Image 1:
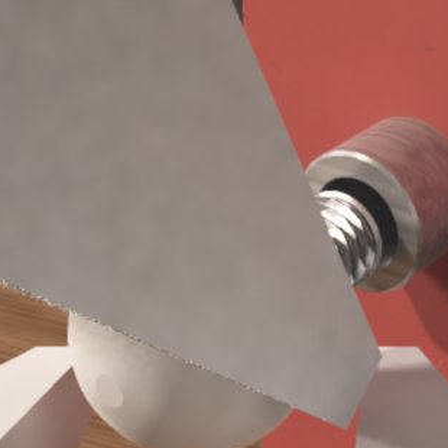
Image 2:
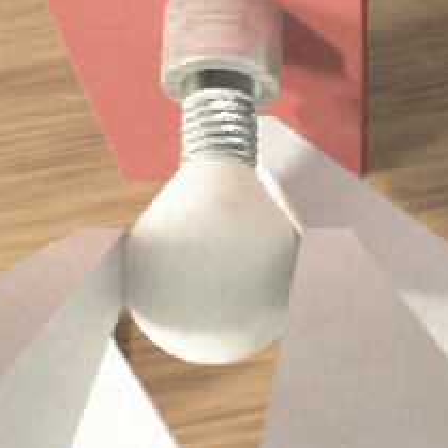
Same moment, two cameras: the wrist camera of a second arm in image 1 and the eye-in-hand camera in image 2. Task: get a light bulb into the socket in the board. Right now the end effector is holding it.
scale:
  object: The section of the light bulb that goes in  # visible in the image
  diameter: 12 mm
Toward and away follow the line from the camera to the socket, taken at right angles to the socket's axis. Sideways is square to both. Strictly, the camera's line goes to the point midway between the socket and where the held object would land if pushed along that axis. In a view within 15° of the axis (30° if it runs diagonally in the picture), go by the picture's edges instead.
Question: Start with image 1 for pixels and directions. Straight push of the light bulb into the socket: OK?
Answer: Yes. It's lined up and straight, so slide it straight in.
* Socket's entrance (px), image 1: [356, 224]
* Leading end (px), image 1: [344, 234]
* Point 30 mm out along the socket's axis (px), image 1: [195, 330]
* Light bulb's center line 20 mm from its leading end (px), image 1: [239, 304]
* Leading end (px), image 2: [221, 104]
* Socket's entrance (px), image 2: [221, 88]
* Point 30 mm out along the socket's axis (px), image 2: [212, 270]
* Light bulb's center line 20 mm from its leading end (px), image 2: [216, 225]
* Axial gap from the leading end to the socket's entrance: 2.8 mm
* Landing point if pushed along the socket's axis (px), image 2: [222, 88]
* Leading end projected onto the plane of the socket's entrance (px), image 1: [357, 225]
